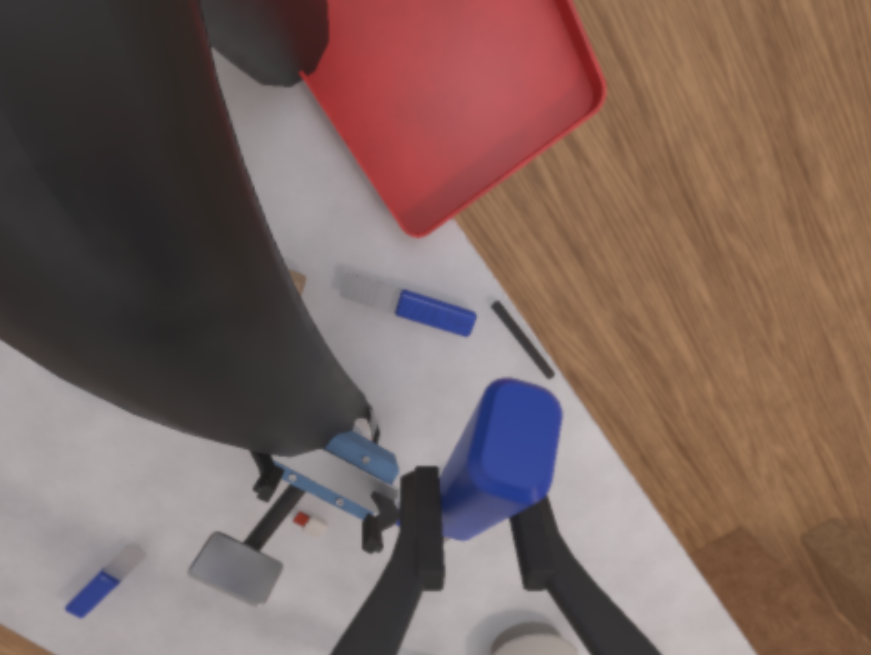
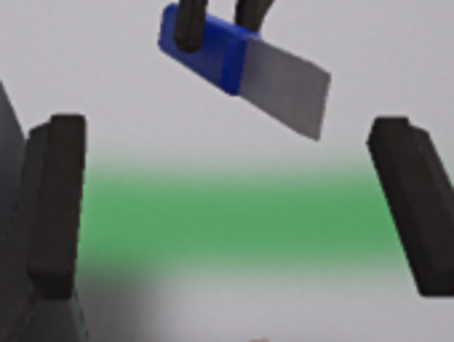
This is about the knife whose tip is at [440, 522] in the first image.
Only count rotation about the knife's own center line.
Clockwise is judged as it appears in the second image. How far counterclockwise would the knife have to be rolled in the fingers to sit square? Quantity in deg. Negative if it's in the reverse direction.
-16
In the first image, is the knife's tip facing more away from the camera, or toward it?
Away
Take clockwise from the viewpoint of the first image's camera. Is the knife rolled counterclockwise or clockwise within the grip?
Clockwise
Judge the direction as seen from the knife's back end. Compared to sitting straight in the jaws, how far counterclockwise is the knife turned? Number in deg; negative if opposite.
-16
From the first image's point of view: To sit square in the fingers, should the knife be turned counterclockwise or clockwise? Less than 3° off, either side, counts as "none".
Counterclockwise
